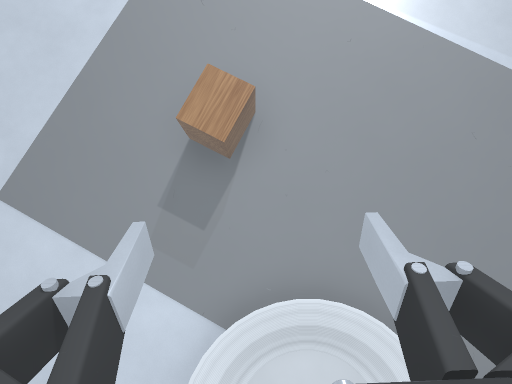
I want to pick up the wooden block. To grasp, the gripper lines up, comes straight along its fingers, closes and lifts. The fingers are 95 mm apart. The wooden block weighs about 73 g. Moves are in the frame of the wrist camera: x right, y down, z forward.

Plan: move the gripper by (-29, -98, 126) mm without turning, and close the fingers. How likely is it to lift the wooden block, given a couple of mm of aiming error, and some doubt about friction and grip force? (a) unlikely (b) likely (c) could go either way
b

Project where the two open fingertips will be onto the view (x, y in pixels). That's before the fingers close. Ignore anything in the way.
(166, 103) and (277, 98)

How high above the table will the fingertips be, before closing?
36 mm

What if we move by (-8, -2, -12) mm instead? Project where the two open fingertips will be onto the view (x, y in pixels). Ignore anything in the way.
(120, 239) and (352, 229)

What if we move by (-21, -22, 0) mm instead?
(103, 190) and (315, 181)
